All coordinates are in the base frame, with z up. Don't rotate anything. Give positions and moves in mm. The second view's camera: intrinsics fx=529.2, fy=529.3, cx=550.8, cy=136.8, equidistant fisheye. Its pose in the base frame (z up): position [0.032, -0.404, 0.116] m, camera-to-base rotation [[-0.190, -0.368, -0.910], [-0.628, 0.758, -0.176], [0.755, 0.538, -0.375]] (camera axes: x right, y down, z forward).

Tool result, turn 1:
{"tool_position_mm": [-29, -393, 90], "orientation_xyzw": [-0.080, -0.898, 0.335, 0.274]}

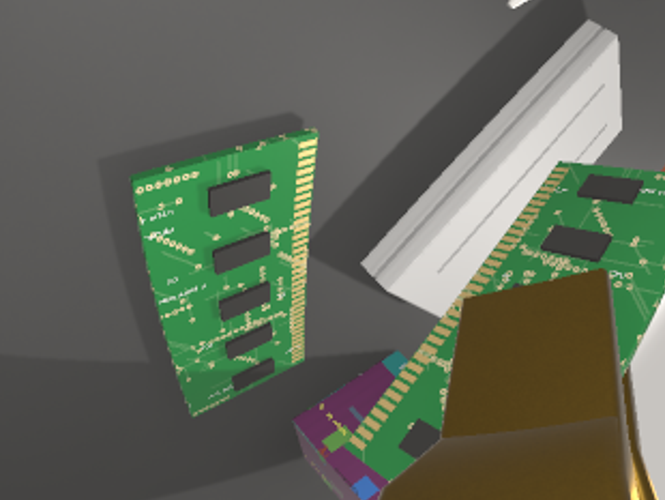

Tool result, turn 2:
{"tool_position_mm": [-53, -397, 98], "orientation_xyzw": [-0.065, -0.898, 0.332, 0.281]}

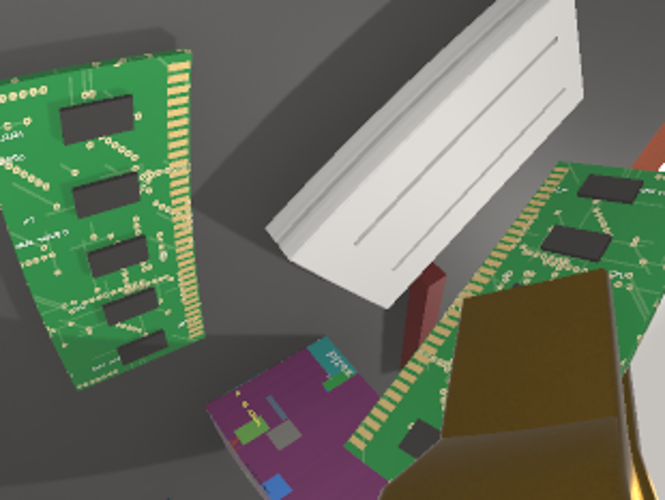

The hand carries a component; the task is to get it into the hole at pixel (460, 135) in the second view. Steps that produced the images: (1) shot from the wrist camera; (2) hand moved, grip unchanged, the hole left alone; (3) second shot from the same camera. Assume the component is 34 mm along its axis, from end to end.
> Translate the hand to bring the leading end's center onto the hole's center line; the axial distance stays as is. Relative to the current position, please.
[-18, -23, 0]
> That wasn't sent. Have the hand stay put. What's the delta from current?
[0, 0, 0]
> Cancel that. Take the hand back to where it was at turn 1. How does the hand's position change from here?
[24, 4, -8]
